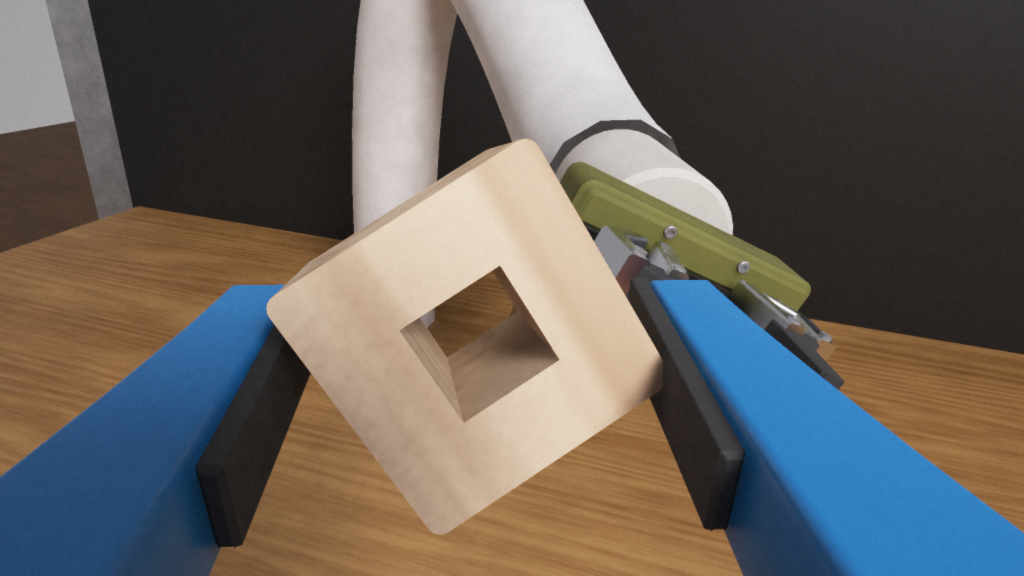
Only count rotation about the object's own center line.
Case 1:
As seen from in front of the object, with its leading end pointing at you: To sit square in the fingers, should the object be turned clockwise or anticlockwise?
anticlockwise
